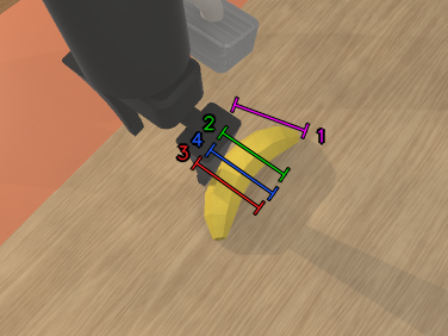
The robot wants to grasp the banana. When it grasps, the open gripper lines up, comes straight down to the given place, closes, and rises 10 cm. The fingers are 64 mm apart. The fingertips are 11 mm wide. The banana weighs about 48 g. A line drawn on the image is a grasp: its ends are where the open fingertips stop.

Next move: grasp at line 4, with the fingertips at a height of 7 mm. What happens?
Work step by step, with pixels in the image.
Open fingertips: (210, 150) and (272, 193)
Way in: clear.
The fingers overlap it by 18 mm from their tips.
Width at the pads: 29 mm
Once gripped, the pads press on it head-on.
Weight: about 48 g
Center of mass: (243, 170), 5 mm horizontally from the middle of where it's gripped
The pads can hold that.
Answer: It's held firmly, and lifts cleanly.
